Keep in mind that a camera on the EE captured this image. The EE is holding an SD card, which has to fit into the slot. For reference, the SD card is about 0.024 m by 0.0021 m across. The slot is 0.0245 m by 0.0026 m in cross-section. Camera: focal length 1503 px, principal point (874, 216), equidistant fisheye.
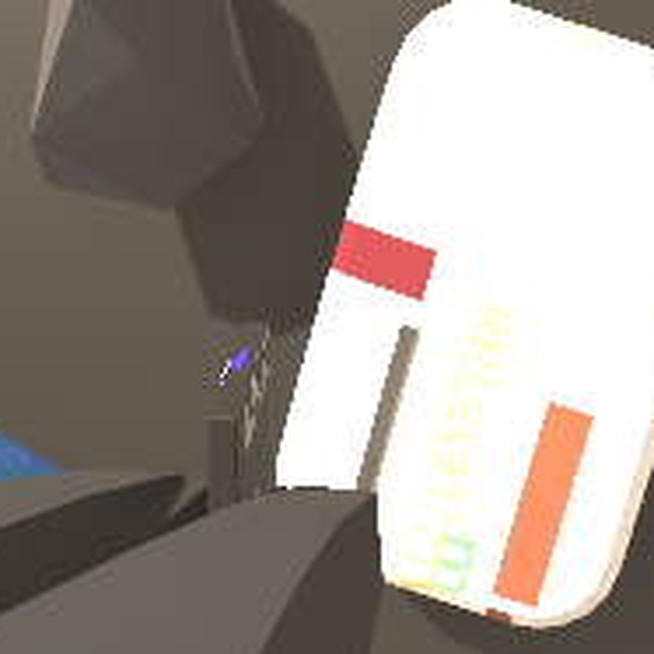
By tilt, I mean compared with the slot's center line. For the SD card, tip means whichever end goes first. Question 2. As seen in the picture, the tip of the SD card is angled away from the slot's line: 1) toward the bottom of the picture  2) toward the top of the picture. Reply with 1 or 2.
2

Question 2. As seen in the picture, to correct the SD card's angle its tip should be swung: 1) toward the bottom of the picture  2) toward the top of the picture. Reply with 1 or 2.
1

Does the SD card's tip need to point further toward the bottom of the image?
Yes

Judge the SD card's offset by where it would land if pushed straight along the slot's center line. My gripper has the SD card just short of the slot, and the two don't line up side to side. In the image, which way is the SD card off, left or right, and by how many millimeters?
Left, 2.0 mm

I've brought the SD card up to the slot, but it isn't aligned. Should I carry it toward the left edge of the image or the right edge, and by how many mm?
The right edge, 2.0 mm

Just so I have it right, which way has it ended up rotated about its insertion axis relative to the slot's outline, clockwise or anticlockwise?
Anticlockwise

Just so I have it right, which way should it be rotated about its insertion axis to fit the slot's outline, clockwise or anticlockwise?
Clockwise

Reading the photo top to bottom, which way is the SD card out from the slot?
Toward the top

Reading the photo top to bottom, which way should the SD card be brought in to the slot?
Toward the bottom

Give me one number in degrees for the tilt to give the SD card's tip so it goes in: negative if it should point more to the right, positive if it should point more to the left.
-13°
